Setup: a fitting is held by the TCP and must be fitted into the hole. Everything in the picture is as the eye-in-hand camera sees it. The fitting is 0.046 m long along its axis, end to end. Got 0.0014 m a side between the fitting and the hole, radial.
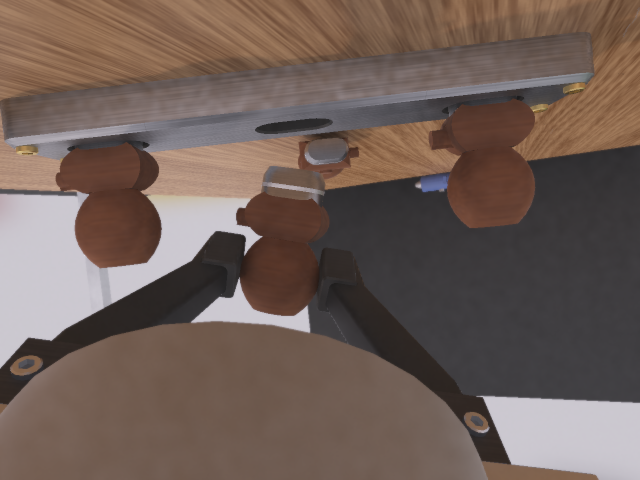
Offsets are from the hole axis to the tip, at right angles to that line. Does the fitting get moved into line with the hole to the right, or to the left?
right

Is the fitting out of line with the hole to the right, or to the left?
left

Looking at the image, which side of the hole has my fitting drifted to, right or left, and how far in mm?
Left, 0.9 mm

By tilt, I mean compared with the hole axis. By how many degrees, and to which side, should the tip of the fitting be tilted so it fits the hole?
15.2° to the left

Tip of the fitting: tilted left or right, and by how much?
Right by 15.2°

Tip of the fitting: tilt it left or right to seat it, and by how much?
Left by 15.2°

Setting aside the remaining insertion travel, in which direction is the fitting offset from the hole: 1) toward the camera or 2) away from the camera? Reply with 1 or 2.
2

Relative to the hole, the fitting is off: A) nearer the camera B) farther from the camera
B

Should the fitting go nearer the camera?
Yes
